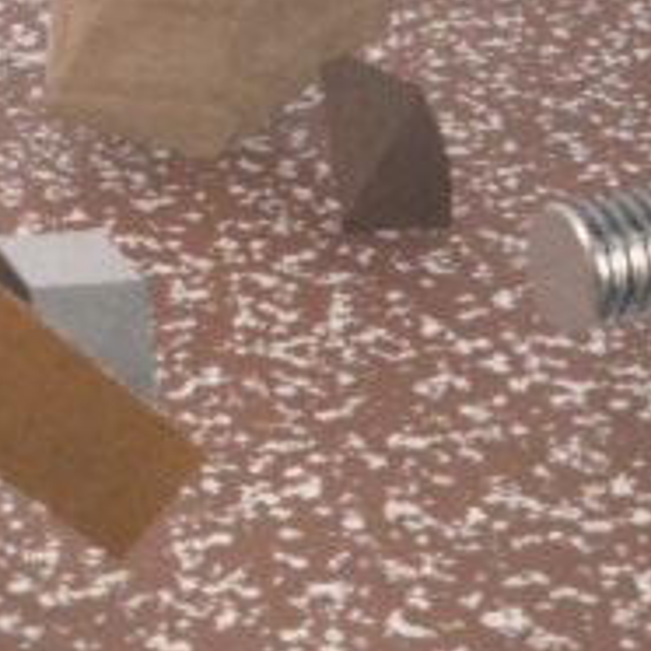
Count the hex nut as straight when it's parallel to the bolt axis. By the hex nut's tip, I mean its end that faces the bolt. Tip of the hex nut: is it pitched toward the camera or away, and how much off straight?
Toward, 2°

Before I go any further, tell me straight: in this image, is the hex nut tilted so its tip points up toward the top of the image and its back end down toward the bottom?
No

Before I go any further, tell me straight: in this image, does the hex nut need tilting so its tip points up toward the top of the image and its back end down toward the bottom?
Yes
